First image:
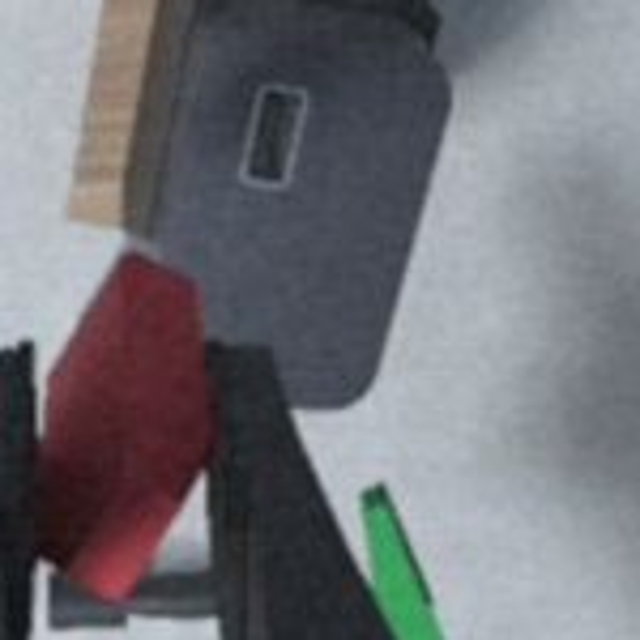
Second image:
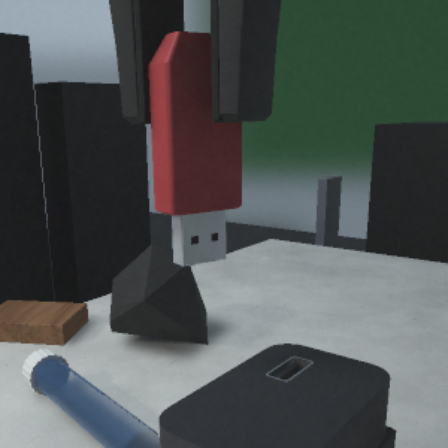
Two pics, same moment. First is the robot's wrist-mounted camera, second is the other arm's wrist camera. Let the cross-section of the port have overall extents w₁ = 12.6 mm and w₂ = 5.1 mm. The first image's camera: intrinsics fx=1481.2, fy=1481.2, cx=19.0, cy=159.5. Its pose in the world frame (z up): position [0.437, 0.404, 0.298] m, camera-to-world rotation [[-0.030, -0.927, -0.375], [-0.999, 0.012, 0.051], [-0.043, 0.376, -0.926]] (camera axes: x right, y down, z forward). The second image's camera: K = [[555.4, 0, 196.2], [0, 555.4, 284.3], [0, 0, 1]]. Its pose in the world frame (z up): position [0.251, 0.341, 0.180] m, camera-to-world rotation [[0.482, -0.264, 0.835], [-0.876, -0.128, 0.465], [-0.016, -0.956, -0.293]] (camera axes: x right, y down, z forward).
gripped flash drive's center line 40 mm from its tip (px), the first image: [122, 482]
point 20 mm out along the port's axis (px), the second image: [293, 288]
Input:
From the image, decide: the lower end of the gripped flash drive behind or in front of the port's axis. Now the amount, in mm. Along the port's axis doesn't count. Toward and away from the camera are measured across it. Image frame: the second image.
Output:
behind, 1.5 mm
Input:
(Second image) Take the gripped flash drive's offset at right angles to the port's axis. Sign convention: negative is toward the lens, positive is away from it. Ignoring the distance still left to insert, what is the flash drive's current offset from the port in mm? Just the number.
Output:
1.5
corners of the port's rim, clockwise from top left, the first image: [264, 87], [304, 94], [283, 184], [244, 178]
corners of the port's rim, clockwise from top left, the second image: [267, 374], [294, 357], [312, 362], [286, 380]
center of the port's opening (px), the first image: [274, 136]
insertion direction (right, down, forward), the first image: [0.04, -0.38, 0.93]
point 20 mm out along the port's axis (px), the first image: [294, 199]
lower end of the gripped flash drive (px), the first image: [118, 281]
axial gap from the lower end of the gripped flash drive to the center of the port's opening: 26.0 mm
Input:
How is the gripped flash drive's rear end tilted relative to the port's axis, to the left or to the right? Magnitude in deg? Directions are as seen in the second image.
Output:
left, 0.5°
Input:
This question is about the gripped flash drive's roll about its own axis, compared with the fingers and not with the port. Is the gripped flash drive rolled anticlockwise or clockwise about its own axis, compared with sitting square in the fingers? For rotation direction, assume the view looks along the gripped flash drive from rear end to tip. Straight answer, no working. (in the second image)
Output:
clockwise
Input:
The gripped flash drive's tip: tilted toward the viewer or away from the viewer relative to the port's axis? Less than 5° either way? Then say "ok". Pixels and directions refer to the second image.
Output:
ok
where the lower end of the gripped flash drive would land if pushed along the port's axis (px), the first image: [115, 191]
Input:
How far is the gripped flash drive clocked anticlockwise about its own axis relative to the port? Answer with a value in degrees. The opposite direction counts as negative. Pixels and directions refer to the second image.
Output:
-18.9
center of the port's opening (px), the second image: [290, 368]
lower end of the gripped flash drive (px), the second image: [200, 261]
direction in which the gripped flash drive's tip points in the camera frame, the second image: [0.02, 0.96, 0.28]
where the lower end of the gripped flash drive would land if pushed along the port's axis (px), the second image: [201, 363]
